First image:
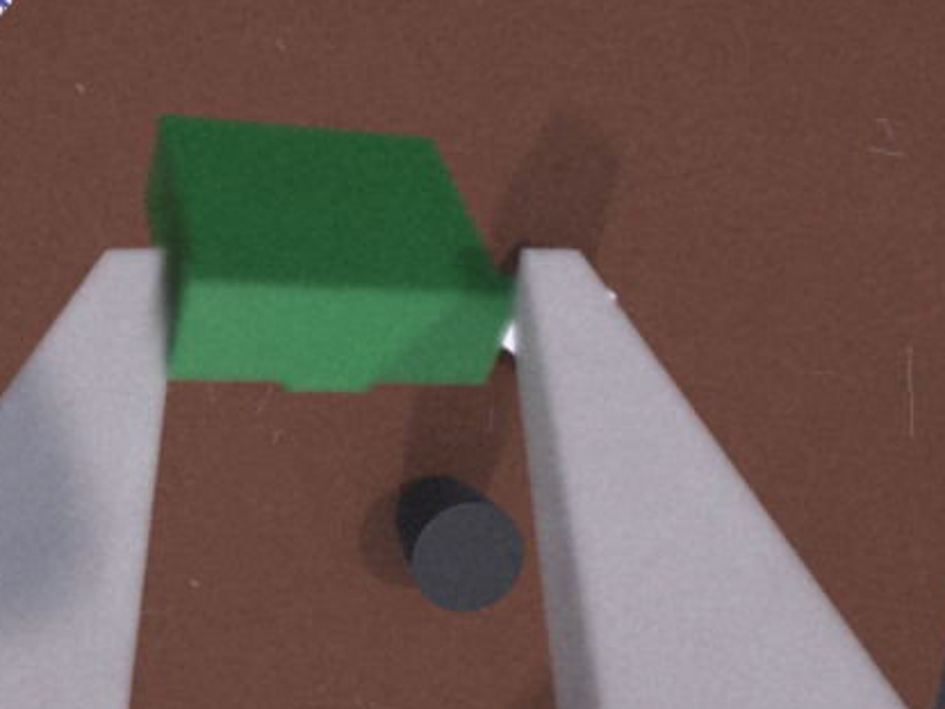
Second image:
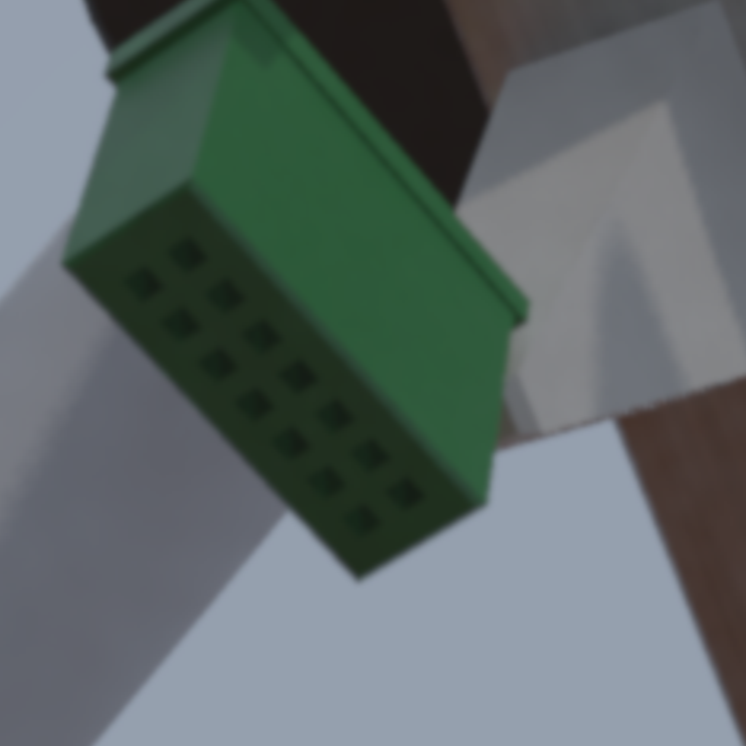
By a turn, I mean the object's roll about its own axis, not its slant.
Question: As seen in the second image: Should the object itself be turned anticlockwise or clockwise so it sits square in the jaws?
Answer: Clockwise
